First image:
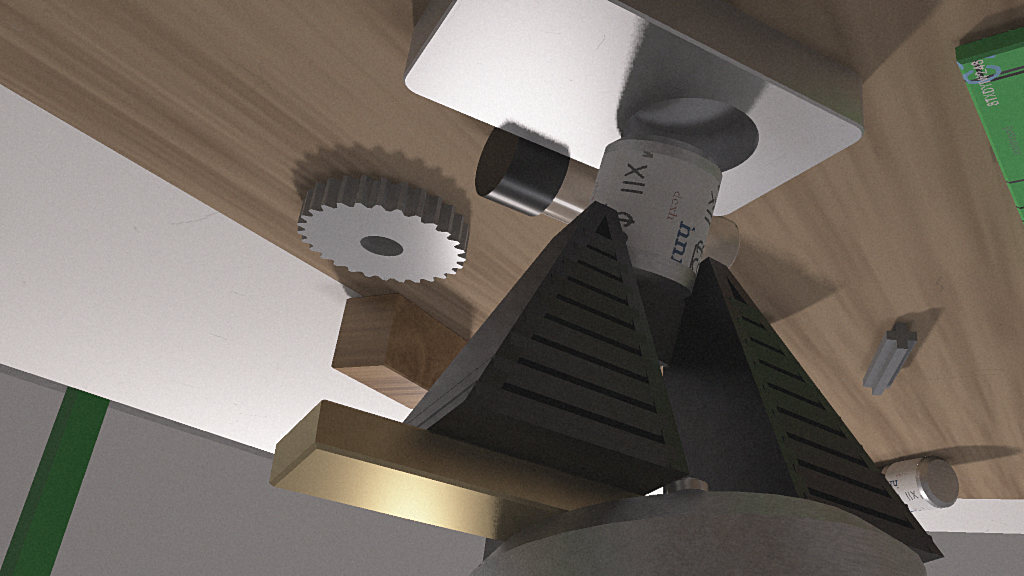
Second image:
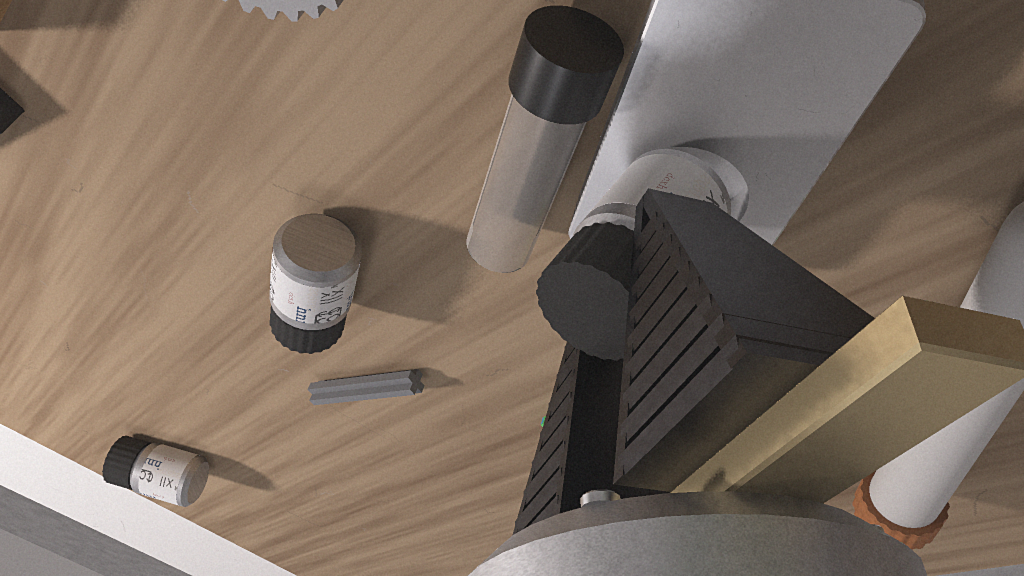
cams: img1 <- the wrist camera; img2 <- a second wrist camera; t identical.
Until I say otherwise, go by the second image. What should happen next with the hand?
Tilt the gripped jar's rear end 17° right and 5° to the far side, pivoting on its leading end. Move the gripped jar 4 mm to the far side. Then guide it straight in.
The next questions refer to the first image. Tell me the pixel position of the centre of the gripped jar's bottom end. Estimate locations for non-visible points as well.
[665, 154]
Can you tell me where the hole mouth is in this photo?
[688, 140]
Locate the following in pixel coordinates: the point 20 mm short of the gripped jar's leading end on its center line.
[638, 253]
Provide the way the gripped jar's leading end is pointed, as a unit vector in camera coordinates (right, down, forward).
[0.28, -0.95, 0.13]
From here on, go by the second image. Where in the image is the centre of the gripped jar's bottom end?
[680, 193]
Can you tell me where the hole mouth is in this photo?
[684, 196]
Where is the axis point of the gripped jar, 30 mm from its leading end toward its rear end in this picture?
[613, 282]
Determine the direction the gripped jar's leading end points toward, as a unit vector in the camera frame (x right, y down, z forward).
[0.53, -0.60, 0.61]
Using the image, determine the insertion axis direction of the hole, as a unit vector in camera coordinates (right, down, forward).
[0.24, -0.74, 0.63]
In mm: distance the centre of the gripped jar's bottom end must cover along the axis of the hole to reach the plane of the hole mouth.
4 mm
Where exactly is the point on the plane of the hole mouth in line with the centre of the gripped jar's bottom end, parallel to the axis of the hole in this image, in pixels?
[682, 180]
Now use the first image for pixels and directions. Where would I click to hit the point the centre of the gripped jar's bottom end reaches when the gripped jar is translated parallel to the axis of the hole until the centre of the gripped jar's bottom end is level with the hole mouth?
[666, 137]
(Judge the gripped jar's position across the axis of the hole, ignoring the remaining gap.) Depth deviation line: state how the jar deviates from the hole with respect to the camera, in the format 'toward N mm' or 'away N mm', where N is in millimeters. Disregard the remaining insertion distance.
toward 1 mm
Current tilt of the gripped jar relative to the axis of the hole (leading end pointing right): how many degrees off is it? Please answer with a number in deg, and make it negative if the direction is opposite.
11
